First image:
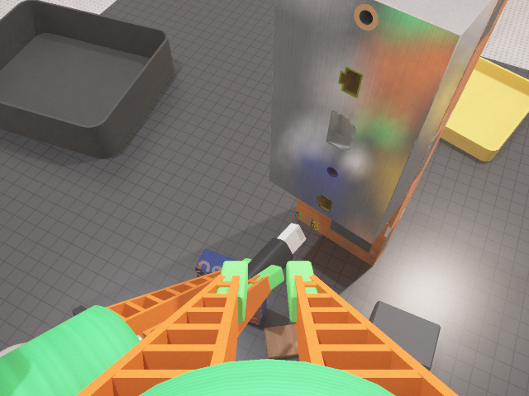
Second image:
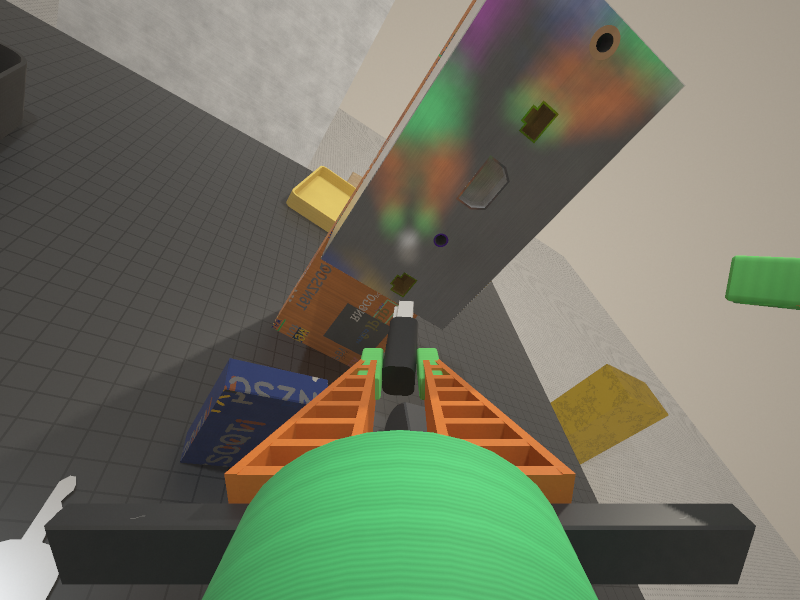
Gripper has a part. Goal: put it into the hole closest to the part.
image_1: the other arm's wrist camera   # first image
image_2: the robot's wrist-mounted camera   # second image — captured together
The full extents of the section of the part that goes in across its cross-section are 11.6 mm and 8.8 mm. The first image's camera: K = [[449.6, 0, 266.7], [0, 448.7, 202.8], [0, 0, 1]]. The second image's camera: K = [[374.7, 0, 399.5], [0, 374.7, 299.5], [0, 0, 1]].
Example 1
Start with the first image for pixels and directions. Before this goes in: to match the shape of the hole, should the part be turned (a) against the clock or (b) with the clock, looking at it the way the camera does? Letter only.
b
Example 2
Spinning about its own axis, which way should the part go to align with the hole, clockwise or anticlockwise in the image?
It should go clockwise.
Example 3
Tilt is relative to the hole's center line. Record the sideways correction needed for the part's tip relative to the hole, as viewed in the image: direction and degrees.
Left, 2°
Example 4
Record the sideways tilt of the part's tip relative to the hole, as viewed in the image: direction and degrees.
Right, 2°
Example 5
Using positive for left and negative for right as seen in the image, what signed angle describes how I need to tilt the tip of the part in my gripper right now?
2°
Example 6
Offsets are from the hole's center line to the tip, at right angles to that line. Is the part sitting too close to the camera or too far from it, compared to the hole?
Too close
